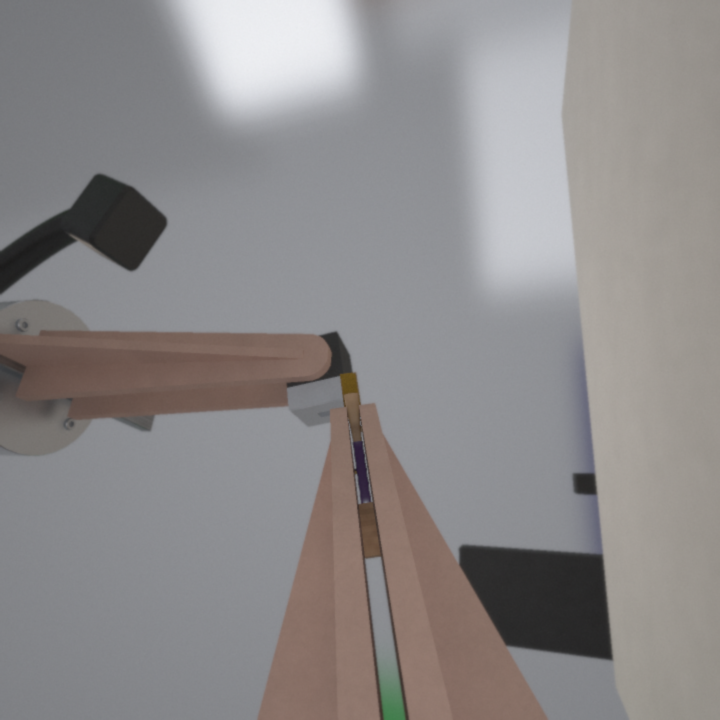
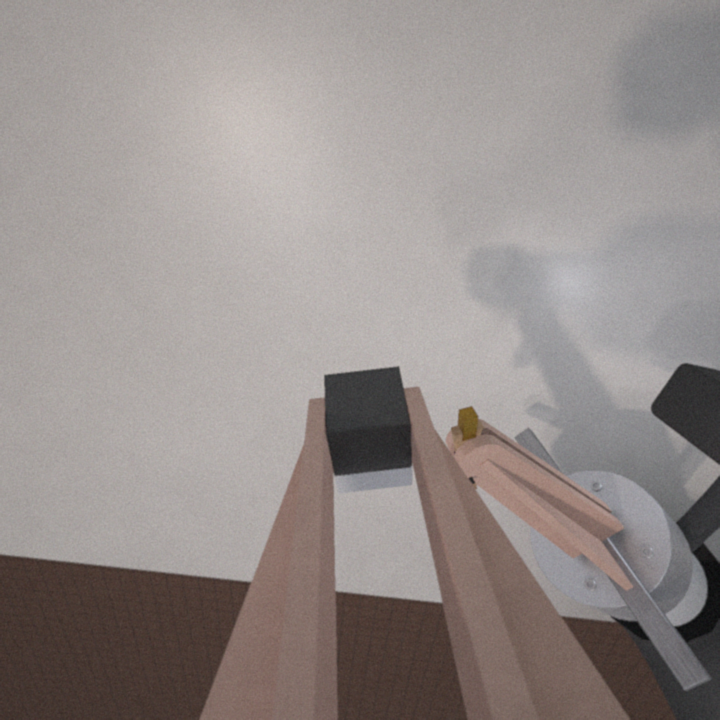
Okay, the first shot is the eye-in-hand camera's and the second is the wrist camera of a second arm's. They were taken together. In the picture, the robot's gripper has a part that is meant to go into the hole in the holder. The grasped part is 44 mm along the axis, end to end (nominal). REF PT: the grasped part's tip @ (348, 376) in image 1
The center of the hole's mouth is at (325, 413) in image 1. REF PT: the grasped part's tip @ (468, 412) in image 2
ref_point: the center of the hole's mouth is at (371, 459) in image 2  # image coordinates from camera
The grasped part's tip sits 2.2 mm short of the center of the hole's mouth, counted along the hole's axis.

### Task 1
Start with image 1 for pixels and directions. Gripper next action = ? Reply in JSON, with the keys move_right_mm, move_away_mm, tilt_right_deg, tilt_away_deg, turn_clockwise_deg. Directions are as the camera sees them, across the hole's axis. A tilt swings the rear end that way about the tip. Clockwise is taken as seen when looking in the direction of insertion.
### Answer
{"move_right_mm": -7.8, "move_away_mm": 31.7, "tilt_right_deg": 0, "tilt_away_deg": 0, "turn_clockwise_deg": -10}
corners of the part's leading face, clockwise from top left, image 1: (339, 374), (356, 371), (356, 378), (340, 380)
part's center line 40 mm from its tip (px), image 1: (371, 538)
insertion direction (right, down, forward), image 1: [-0.15, -0.89, 0.44]
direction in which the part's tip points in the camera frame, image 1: [-0.14, -0.89, 0.44]
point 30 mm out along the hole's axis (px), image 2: (378, 518)
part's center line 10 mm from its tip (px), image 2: (466, 434)
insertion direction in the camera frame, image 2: [-0.09, -0.75, -0.66]
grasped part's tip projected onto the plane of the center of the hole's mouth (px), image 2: (469, 407)
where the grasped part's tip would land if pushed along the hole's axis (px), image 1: (347, 368)
